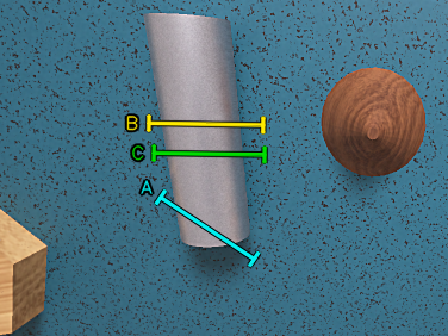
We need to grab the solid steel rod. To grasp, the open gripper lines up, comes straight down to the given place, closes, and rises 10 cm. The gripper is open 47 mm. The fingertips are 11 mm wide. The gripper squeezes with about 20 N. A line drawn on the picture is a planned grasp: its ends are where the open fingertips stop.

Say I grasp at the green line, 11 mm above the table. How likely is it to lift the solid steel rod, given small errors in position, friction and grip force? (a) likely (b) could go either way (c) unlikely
a
